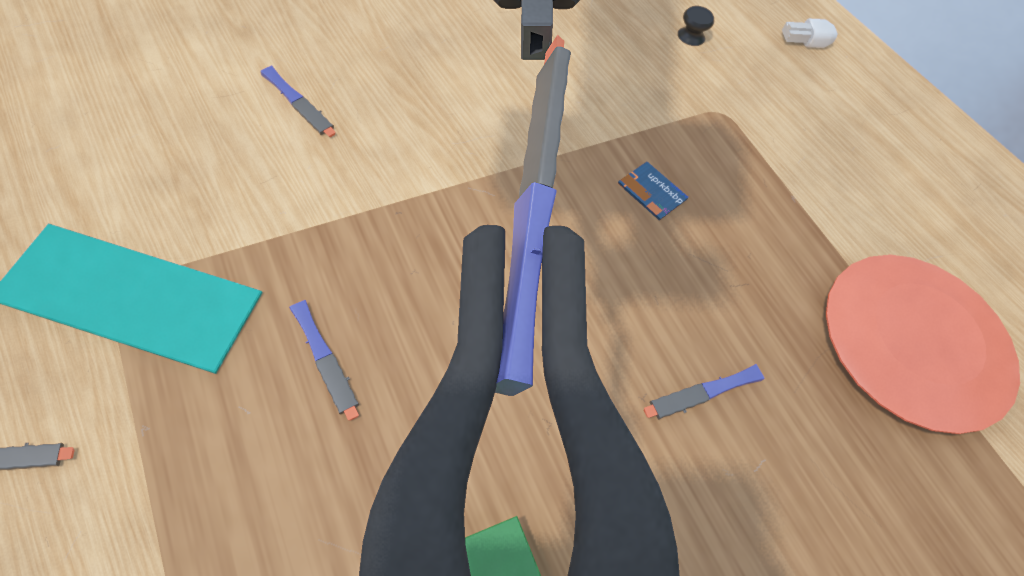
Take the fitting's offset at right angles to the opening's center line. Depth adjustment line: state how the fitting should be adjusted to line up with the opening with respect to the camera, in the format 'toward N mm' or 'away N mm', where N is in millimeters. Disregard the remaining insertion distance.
away 1.0 mm

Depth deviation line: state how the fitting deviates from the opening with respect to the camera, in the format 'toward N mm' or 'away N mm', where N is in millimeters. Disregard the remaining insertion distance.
toward 1.0 mm

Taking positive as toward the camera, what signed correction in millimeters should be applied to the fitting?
-1.0 mm

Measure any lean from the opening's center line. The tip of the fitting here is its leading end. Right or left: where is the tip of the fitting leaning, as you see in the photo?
right

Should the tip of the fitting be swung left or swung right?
It should be swung left.

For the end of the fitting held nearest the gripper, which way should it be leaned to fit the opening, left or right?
right

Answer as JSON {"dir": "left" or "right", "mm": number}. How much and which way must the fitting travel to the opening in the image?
{"dir": "left", "mm": 3.4}

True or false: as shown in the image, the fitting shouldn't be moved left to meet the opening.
False

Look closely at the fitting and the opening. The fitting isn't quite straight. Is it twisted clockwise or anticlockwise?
clockwise

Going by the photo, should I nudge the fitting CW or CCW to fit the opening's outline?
Nudge it 23° CCW.
